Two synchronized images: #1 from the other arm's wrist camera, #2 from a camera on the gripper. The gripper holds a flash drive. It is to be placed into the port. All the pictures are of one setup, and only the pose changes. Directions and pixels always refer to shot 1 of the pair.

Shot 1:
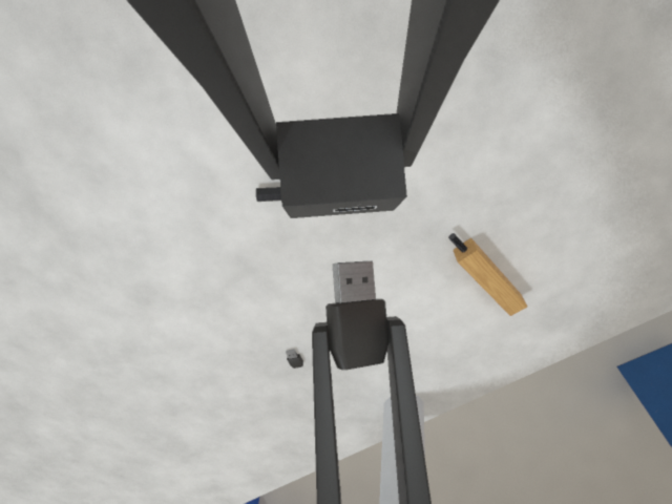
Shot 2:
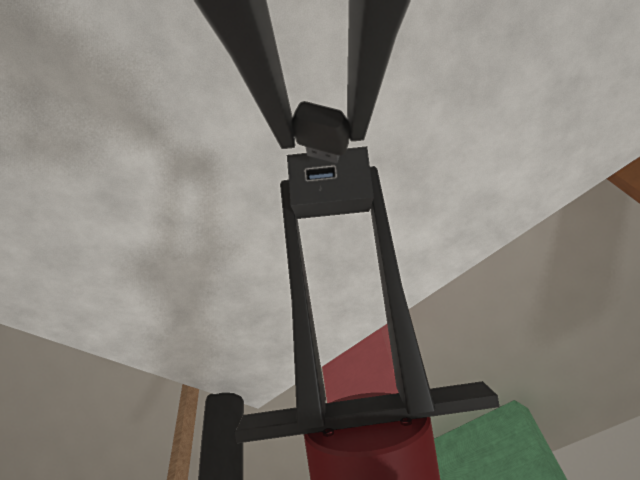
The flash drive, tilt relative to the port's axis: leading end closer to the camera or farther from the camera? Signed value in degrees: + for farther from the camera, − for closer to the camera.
0
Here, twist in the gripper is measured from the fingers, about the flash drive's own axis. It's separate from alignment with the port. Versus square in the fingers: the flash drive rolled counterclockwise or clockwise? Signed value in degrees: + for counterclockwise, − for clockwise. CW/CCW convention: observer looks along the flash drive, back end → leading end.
-22
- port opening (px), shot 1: (354, 208)

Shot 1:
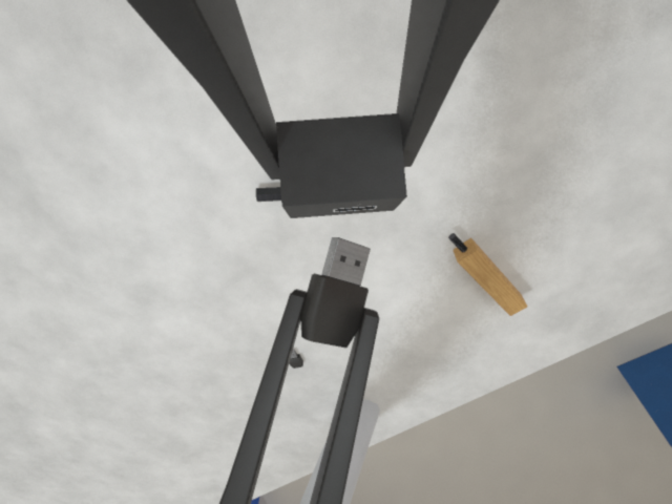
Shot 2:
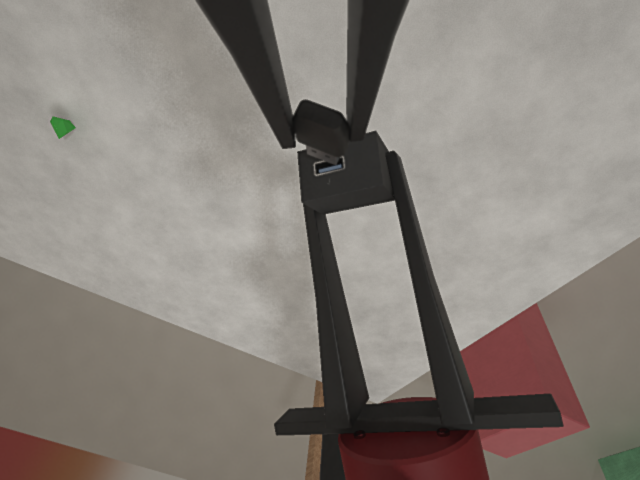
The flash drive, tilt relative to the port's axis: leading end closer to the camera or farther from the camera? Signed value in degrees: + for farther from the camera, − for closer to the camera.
2
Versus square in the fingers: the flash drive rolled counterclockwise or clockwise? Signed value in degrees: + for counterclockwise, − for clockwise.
-29
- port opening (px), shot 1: (354, 208)
